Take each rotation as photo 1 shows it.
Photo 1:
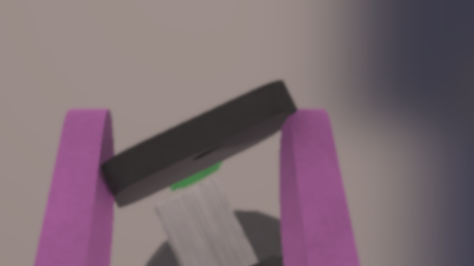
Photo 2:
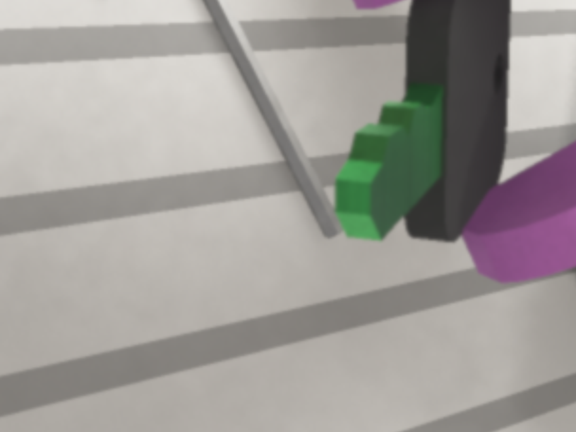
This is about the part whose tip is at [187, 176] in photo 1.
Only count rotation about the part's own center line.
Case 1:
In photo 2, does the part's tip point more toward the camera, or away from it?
Toward

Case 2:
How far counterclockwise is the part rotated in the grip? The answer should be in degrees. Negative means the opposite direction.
+25.5
